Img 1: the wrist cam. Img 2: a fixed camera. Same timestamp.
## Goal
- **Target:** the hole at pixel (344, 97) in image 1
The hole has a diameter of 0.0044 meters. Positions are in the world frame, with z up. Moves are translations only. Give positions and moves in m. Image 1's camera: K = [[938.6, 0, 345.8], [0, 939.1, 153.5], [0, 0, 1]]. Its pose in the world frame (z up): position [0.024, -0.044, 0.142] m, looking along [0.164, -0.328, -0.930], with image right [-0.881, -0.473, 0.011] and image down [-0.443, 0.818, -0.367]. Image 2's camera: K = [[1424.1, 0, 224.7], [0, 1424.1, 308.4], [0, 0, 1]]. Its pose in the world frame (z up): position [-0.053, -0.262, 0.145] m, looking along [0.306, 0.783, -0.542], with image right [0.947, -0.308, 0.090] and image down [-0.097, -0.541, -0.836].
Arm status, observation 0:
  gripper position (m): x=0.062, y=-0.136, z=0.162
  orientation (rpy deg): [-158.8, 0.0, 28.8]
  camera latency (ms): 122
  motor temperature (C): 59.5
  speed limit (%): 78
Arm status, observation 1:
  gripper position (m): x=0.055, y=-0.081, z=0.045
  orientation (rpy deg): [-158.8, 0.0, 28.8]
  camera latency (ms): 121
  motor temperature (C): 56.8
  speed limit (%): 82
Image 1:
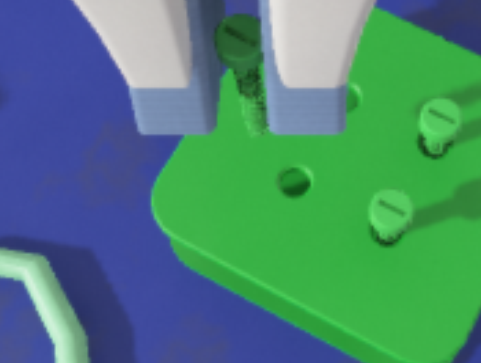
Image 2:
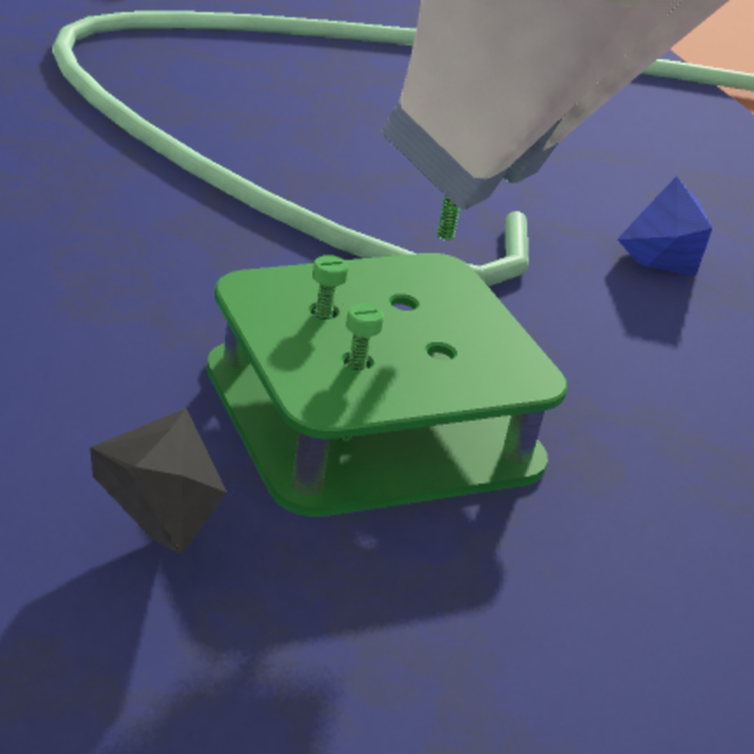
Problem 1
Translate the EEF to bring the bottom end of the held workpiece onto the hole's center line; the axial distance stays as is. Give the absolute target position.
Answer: x=0.050, y=-0.095, z=0.045
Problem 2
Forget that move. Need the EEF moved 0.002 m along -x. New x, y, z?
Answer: x=0.053, y=-0.081, z=0.045
